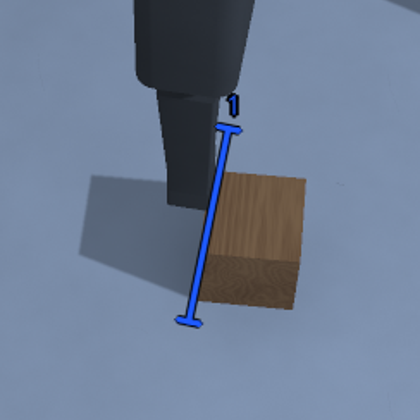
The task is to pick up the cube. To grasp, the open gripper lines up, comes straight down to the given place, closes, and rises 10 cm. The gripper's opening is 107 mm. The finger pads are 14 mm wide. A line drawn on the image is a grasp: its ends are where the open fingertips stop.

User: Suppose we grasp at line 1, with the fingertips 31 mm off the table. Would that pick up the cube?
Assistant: Yes.
